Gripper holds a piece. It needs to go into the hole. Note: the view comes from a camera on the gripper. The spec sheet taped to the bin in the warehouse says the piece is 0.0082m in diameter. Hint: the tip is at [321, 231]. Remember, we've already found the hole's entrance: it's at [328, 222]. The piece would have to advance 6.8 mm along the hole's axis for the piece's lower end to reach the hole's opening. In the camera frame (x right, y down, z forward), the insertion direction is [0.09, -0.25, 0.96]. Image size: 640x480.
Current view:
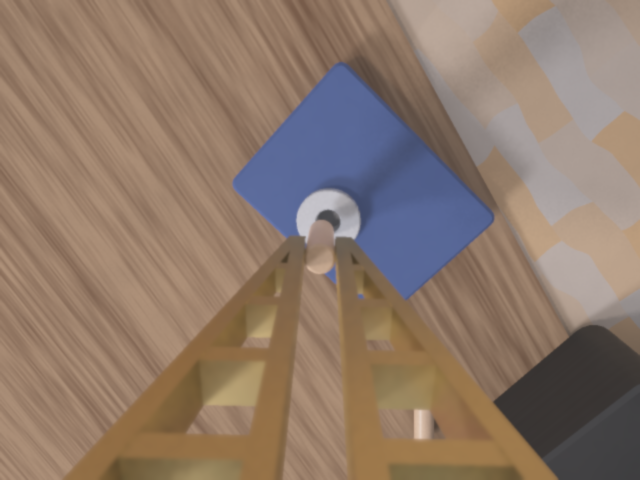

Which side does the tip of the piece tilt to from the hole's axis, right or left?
left

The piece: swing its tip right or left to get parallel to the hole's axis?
right

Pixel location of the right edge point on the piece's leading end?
[331, 231]

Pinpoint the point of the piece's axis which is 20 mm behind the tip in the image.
[320, 246]

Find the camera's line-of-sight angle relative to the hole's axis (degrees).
13

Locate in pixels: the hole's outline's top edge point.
[328, 209]

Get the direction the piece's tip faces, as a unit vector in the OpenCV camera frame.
[0.02, -0.23, 0.97]

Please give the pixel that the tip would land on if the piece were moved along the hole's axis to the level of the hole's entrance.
[323, 227]

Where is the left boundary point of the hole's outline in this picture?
[316, 221]

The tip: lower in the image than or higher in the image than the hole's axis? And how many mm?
1.8 mm lower

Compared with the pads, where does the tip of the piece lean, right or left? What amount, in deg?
1° right

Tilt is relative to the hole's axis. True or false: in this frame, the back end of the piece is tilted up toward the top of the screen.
True

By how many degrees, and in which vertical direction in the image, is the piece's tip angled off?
2° down

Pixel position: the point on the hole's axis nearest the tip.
[326, 226]
